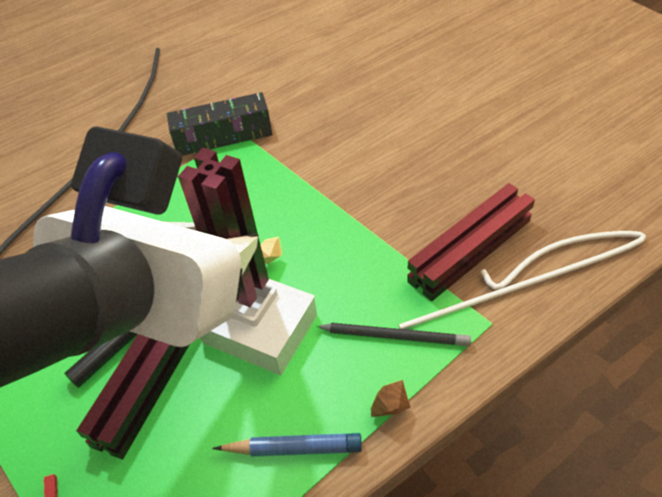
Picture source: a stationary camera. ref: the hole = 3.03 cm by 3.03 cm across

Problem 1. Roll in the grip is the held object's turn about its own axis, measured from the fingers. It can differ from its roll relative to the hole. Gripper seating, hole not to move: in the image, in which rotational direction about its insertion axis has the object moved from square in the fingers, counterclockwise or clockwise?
Clockwise
